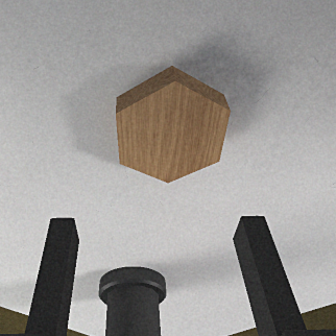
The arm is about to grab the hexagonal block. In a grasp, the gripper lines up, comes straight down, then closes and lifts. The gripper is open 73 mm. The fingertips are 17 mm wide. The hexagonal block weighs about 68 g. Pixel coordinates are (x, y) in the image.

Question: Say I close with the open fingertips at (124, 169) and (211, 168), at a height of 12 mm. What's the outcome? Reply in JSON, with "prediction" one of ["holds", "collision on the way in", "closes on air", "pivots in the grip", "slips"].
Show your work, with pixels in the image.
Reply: Way in: clear.
The fingers overlap it by 10 mm from their tips.
They meet a corner or a slope.
That's too steep for friction to hold.
Answer: {"prediction": "slips"}
